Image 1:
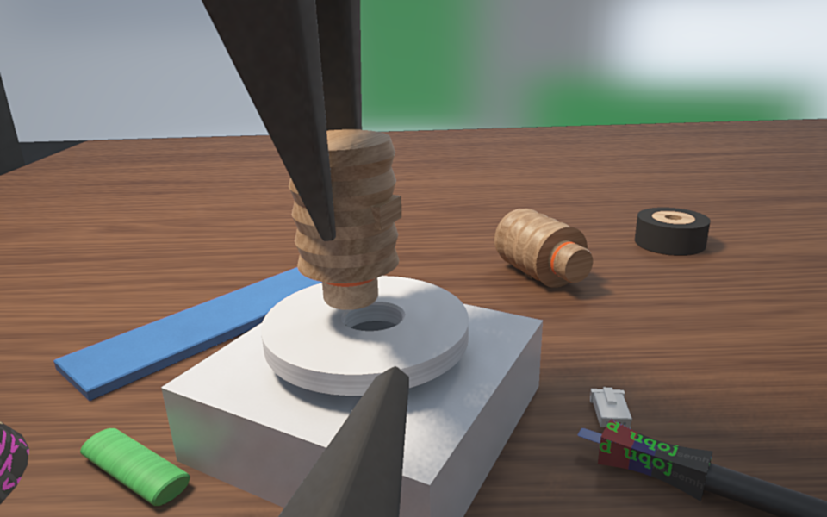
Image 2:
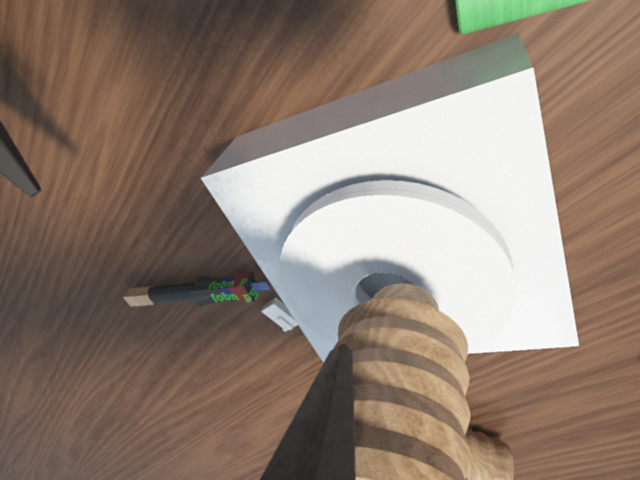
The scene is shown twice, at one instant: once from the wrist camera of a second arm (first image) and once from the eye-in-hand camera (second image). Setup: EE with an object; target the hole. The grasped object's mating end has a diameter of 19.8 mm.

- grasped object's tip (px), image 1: [351, 297]
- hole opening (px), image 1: [373, 315]
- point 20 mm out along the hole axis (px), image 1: [370, 264]
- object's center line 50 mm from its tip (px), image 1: [341, 159]
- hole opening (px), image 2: [387, 298]
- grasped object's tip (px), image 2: [405, 306]
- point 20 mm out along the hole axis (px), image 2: [378, 349]
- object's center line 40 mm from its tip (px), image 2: [388, 435]
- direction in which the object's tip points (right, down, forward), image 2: [0.24, -0.62, 0.75]
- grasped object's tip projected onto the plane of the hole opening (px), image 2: [407, 290]
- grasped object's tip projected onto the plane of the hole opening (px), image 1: [352, 314]
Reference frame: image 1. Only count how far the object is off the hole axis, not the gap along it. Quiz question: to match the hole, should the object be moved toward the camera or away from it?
Toward it
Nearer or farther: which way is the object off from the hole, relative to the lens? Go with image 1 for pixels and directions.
Farther
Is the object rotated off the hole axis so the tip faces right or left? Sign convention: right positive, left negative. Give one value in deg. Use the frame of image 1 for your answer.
0
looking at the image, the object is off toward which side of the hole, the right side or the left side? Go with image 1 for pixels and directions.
the left side
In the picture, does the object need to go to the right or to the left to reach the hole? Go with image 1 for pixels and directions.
It needs to go to the right.
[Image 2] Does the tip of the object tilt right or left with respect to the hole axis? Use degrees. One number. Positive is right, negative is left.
0
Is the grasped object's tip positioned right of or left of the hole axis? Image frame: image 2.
right
